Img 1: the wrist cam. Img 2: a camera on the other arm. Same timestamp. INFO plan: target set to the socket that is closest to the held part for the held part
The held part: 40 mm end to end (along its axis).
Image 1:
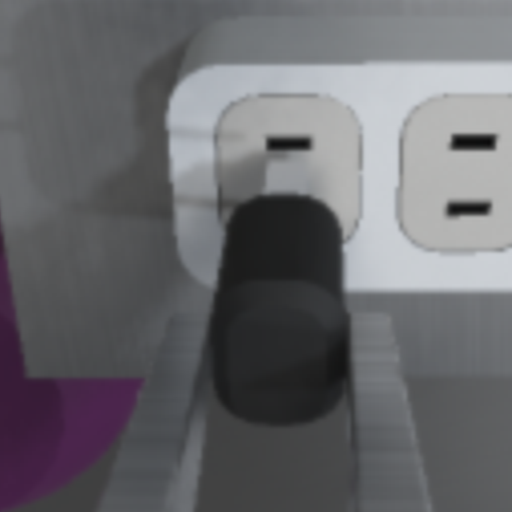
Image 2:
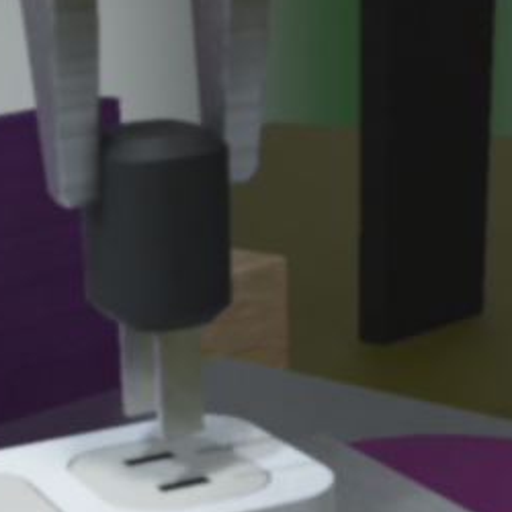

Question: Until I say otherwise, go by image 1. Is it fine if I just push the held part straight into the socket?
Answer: Yes. It's lined up and straight, so slide it straight in.
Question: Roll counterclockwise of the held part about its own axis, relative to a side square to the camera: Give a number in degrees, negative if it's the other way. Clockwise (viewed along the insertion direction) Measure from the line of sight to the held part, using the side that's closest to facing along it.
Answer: 4
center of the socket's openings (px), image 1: [289, 177]
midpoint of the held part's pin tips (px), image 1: [288, 198]
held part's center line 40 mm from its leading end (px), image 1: [277, 365]
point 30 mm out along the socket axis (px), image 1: [283, 283]
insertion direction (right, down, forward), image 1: [-0.01, -0.42, 0.91]
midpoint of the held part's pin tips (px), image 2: [163, 424]
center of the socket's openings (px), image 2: [166, 471]
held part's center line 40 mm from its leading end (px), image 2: [150, 132]
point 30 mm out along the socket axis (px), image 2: [155, 262]
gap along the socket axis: 7.0 mm
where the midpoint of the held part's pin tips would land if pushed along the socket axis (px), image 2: [165, 471]
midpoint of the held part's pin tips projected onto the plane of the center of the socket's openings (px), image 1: [289, 176]
